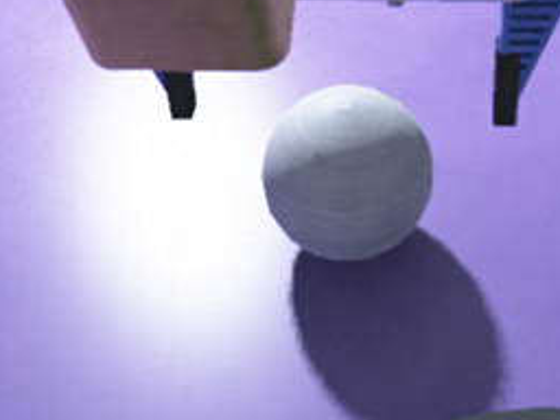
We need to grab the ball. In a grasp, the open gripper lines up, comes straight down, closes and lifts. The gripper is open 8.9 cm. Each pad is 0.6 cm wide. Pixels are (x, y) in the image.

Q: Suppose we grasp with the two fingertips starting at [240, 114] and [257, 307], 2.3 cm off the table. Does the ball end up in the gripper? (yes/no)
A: no
